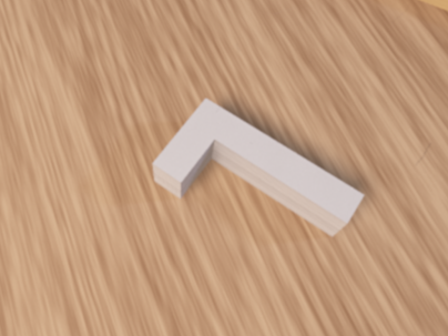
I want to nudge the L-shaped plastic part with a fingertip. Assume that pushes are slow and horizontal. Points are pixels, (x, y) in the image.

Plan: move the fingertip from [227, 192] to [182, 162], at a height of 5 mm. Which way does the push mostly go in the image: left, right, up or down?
left

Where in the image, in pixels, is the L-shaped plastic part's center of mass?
[247, 165]

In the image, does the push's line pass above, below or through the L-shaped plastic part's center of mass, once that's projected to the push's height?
Below it

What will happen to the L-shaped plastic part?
It slides, and turns clockwise by about 15° (seen from above).
